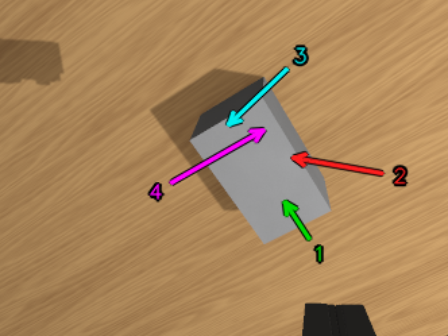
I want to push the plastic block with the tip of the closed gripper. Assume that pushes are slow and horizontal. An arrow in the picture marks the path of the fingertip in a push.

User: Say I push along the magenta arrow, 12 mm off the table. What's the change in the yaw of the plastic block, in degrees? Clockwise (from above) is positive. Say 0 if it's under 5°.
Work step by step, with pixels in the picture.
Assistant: The push goes from [171, 182] to [262, 130].
In the picture, it goes mostly right.
The center of mass is at [264, 161]. Projected to the push's height, it's at [264, 154].
The push's line passes above the center of mass.
Pushing right, above the center of mass, turns it clockwise.
Answer: 33
